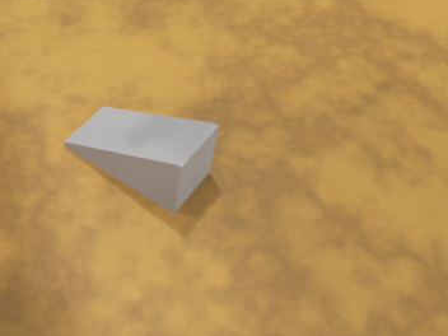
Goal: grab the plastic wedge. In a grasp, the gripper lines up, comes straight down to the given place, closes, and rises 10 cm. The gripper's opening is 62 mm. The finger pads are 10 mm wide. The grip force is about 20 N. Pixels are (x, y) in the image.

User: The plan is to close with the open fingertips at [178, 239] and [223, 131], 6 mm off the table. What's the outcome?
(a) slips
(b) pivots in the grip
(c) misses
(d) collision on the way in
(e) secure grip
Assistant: a
